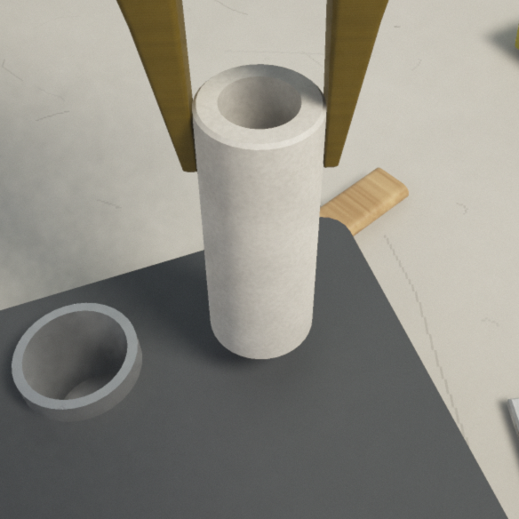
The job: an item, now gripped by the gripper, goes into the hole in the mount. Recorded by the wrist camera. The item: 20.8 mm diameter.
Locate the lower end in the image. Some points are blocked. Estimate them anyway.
[261, 316]
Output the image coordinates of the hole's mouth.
[74, 353]
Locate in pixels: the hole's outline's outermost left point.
[22, 369]
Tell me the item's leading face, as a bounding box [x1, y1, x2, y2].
[210, 277, 311, 358]
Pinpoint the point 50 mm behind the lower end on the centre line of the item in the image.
[259, 127]
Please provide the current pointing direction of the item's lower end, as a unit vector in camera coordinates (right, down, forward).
[-0.02, 0.67, 0.74]
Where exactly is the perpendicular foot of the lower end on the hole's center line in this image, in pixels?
[70, 343]
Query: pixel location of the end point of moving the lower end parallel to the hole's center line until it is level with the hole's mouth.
[262, 326]
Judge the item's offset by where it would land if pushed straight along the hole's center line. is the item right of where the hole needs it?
yes
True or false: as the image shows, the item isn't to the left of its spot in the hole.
True
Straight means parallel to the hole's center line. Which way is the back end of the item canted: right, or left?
It's canted right.
